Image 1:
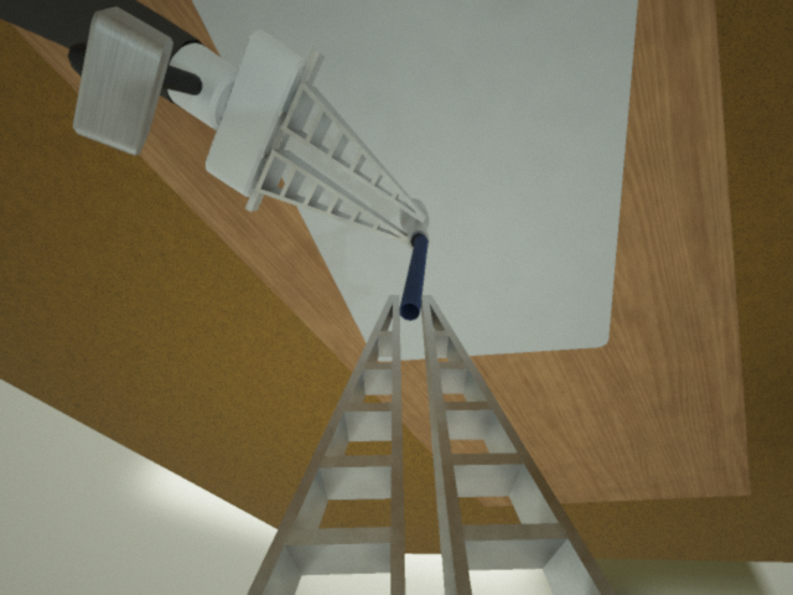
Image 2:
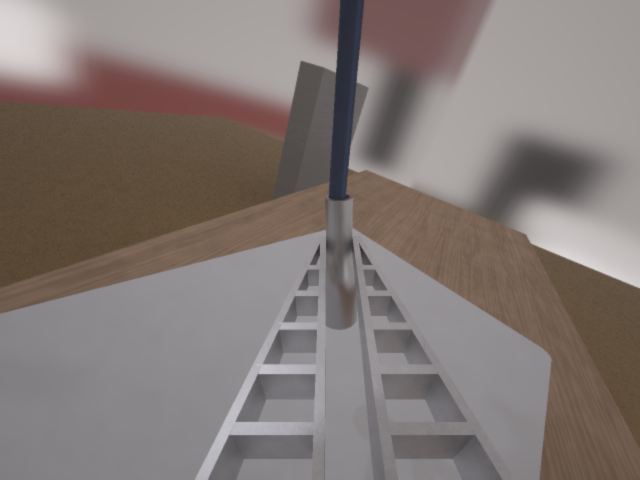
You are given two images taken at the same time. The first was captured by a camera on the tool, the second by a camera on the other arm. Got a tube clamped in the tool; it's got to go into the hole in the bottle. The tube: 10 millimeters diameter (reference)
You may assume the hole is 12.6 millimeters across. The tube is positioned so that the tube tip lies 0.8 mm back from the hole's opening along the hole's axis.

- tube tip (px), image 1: [421, 241]
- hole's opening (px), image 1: [418, 241]
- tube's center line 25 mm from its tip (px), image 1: [419, 253]
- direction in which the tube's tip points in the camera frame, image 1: [0.10, -0.45, 0.89]
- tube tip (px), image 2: [337, 194]
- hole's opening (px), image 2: [339, 196]
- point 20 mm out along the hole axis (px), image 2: [339, 161]
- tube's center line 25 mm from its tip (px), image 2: [340, 150]
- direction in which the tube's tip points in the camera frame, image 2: [-0.05, 0.85, 0.53]
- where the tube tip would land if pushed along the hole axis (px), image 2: [337, 195]
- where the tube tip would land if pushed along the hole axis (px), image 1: [421, 241]

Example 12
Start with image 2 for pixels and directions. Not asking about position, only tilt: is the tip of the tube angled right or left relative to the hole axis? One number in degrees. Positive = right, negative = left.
-4.1

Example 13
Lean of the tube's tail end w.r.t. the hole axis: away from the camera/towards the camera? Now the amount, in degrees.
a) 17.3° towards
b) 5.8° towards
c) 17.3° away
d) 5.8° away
b

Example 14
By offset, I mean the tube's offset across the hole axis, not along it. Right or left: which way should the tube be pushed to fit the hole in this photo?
It should be pushed to the right.

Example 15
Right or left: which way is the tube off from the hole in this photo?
It's off to the left.
